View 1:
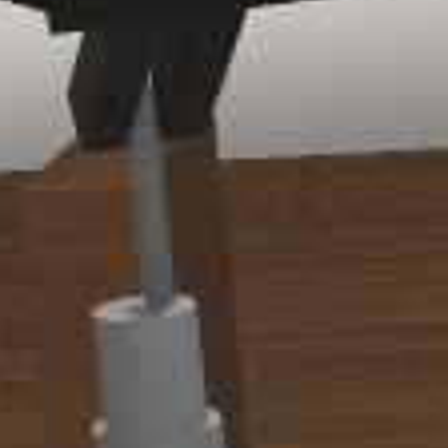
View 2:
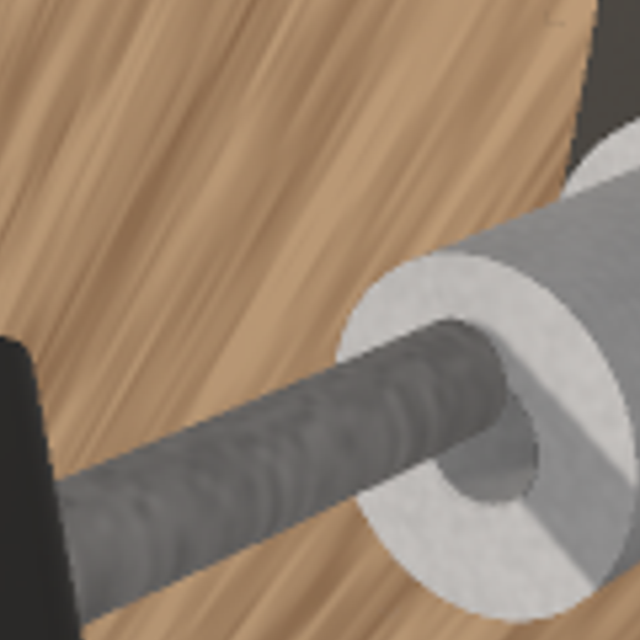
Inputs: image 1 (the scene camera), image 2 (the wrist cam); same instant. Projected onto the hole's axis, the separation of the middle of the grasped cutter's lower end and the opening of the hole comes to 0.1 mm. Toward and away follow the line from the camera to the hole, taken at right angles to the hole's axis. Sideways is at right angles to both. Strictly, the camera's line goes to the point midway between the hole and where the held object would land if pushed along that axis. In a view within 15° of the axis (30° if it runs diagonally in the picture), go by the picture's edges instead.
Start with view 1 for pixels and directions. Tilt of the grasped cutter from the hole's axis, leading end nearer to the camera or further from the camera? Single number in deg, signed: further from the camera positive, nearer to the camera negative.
0
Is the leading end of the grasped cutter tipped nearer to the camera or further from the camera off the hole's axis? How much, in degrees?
0 degrees
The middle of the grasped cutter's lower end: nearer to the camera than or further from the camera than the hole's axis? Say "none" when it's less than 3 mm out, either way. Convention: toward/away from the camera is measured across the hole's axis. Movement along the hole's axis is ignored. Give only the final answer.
none
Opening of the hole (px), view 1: (144, 307)
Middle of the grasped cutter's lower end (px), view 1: (160, 302)
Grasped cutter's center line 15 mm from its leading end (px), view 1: (149, 205)
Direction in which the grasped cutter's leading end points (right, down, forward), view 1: [0.08, 0.96, 0.27]
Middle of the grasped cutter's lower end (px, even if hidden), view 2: (466, 373)
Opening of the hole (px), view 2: (476, 440)
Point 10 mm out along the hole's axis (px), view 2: (309, 524)
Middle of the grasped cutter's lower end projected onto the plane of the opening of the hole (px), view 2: (468, 372)
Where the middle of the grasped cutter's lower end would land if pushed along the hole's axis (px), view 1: (160, 303)
